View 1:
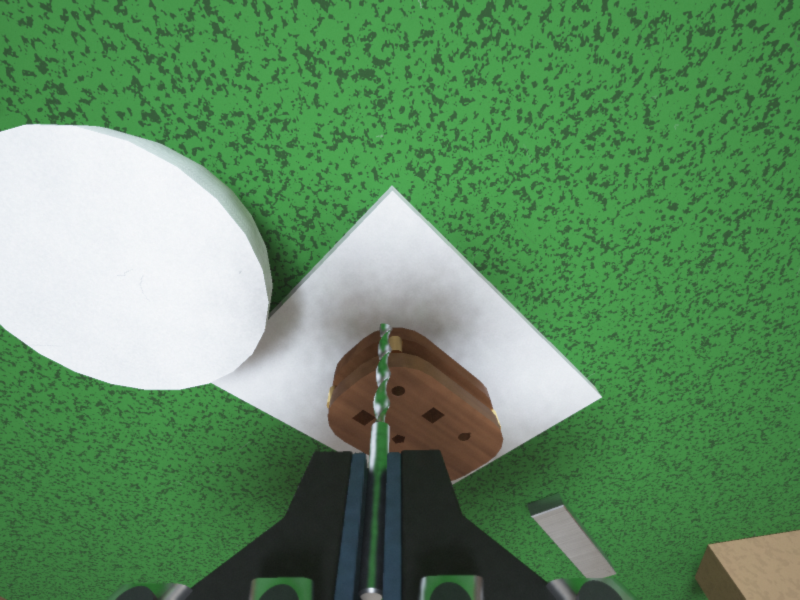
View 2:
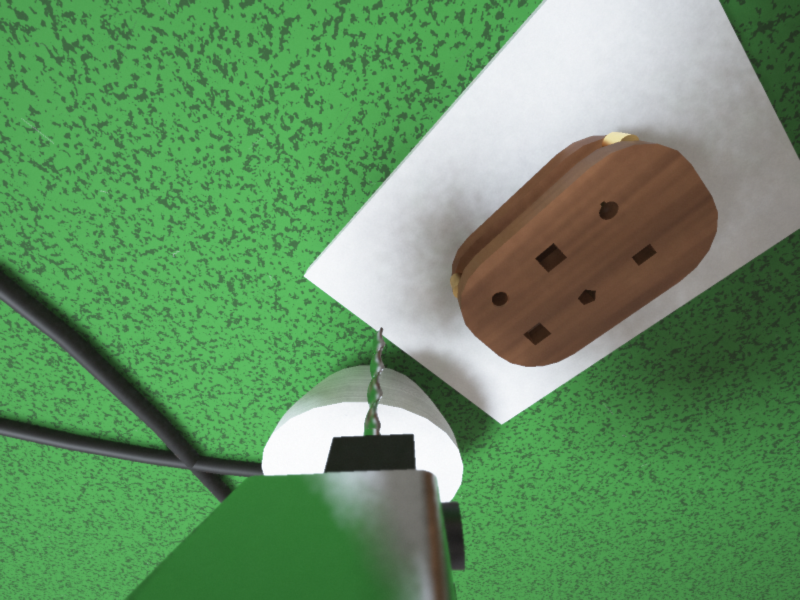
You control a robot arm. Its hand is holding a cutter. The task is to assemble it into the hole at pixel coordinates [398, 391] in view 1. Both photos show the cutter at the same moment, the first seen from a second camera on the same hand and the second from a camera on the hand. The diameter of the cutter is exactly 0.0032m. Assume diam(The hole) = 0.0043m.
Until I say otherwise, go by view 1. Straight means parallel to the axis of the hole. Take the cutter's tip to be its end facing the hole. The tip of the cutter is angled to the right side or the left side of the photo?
It is angled to the right side.
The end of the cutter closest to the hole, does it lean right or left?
It leans right.
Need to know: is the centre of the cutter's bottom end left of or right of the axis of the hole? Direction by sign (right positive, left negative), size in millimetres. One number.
-2.8
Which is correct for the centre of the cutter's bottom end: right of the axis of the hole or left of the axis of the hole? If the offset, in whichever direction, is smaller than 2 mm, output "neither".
Left
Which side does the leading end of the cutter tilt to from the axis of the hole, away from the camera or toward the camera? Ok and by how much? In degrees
0 degrees
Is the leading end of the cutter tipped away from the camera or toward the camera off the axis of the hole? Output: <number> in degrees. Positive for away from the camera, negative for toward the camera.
0
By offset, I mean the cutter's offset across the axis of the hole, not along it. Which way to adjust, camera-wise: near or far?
Far.
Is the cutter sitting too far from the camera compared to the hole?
No
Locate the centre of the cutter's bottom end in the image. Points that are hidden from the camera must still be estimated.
(386, 326)
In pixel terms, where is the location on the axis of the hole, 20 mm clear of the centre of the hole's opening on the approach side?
(401, 446)
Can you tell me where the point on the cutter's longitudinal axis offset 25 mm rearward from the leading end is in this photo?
(381, 402)
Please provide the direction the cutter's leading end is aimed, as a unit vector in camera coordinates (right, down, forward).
[0.00, -0.52, 0.85]
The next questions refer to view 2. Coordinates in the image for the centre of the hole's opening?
(500, 299)
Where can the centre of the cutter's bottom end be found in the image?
(379, 332)
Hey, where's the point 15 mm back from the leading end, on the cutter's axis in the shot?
(376, 373)
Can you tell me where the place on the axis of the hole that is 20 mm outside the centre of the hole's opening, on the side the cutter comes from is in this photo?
(521, 344)
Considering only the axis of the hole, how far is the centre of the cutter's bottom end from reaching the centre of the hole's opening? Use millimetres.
8.9 mm
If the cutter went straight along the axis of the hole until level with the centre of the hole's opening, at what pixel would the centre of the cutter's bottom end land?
(381, 313)
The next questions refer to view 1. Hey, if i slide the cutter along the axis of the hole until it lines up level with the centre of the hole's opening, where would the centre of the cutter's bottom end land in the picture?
(385, 307)
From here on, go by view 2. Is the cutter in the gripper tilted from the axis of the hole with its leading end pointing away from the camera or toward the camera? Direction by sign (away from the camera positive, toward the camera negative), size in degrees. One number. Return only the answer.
-2
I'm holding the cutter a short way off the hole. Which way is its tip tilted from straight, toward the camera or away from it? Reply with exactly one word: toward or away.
toward
